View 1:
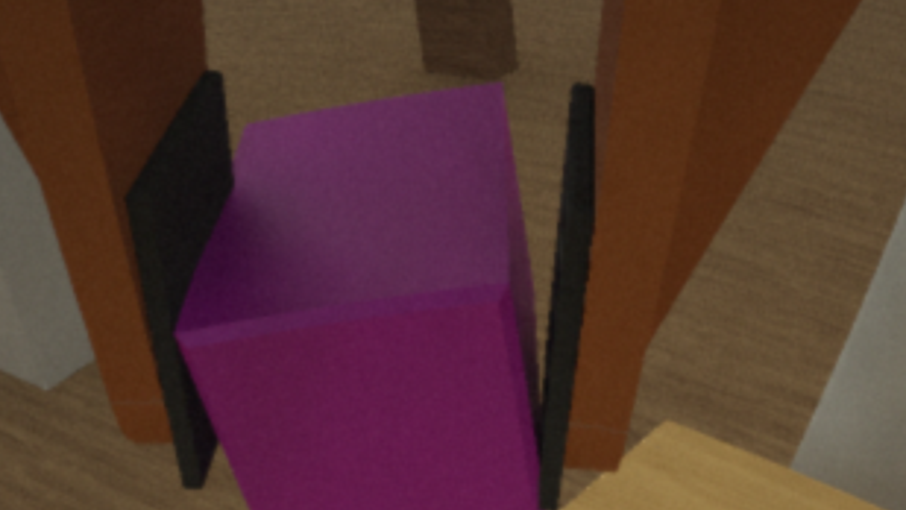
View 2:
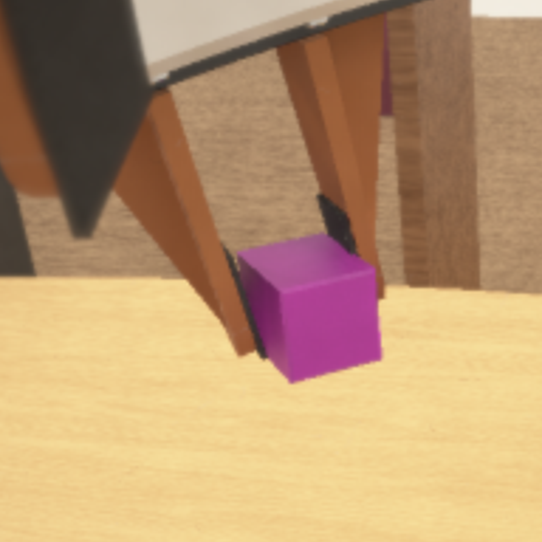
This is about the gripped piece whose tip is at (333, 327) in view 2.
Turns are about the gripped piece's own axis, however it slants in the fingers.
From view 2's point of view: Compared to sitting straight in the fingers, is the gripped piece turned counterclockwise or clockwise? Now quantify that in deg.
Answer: 11° clockwise
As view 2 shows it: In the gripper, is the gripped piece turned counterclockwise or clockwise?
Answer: clockwise
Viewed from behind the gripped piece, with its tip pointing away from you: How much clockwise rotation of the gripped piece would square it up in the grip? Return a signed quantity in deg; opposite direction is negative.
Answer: 11
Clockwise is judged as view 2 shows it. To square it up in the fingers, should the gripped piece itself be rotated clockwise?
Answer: no
